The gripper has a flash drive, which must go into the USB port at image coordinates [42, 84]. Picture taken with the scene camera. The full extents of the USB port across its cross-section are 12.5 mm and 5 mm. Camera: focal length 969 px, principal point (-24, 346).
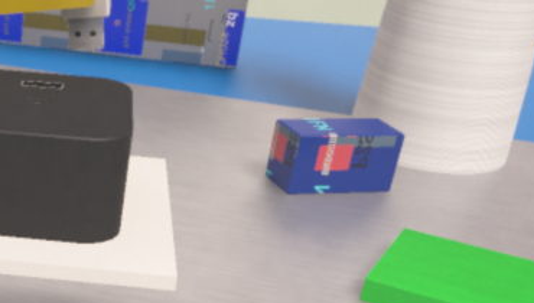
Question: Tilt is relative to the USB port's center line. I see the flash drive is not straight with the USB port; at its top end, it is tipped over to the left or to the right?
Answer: It is tipped to the left.

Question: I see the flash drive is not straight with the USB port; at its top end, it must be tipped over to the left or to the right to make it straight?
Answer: It must be tipped to the right.
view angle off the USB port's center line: 75 degrees

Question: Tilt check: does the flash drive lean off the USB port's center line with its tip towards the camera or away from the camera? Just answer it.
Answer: away

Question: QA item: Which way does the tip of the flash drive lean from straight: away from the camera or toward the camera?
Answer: The tip leans 9° away from the camera.
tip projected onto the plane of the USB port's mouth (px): (85, 58)

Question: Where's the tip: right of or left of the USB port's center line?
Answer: right

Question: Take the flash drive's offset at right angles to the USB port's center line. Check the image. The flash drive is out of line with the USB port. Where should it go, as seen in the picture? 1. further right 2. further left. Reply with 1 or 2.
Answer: 2
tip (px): (86, 47)
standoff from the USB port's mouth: 4 mm
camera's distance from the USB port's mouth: 32.5 cm
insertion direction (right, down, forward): [-0.04, 0.86, 0.51]

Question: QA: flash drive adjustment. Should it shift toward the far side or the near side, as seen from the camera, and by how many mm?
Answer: Near side, 37 mm

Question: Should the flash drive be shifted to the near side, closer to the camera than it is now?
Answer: Yes
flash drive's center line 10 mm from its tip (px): (85, 19)
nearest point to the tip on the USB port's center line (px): (43, 72)

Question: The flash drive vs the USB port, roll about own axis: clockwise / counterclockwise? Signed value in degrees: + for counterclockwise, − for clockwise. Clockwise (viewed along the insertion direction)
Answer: -1
